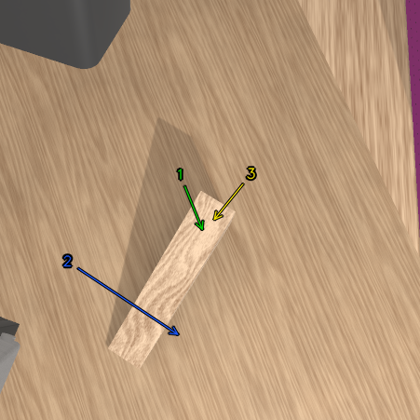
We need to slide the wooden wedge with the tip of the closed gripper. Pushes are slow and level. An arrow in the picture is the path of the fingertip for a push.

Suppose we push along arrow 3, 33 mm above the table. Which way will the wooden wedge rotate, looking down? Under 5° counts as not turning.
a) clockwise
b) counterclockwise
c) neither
c
